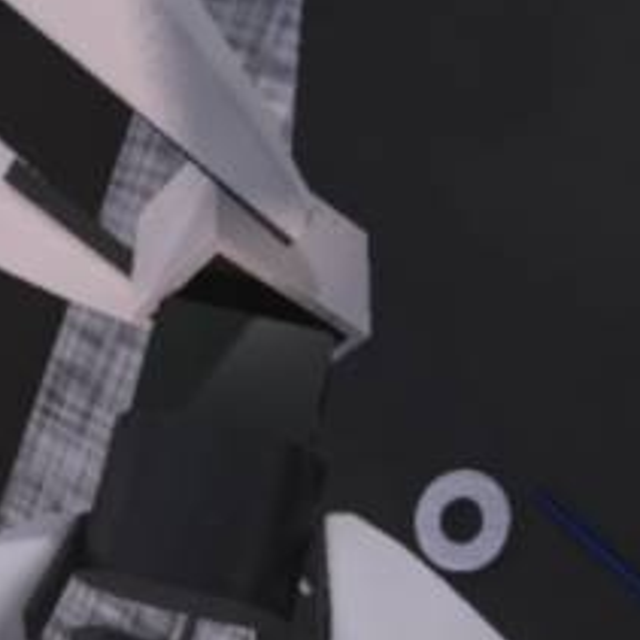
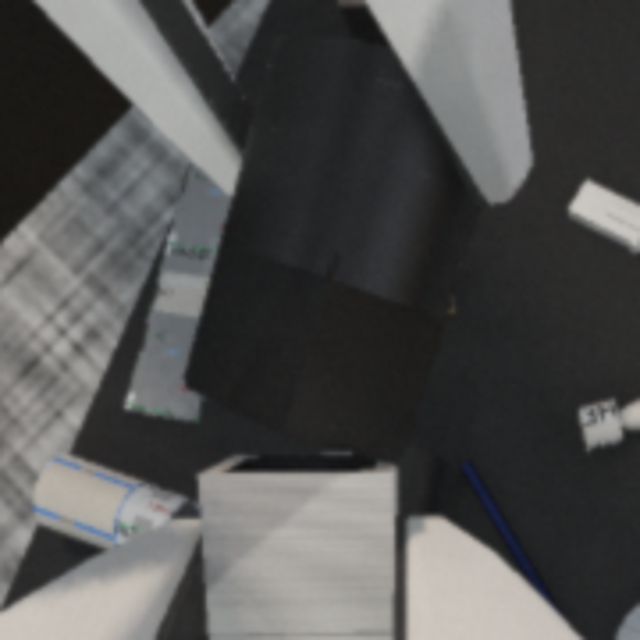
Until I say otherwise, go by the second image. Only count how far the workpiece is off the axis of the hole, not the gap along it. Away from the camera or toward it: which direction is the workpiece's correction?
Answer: Away from the camera.

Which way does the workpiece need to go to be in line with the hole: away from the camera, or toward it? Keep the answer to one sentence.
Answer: It needs to go away from the camera.

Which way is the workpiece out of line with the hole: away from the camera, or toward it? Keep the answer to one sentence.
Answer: It is out of line toward the camera.

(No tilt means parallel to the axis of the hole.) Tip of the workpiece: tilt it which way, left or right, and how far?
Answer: 19° to the right

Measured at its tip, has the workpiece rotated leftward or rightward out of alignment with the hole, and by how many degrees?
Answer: Leftward, 19°

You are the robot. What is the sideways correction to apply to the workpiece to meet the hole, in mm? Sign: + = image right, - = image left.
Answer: +2.4 mm

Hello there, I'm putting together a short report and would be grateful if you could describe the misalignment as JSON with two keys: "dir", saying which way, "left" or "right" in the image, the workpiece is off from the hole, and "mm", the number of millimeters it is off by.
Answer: {"dir": "left", "mm": 2.4}
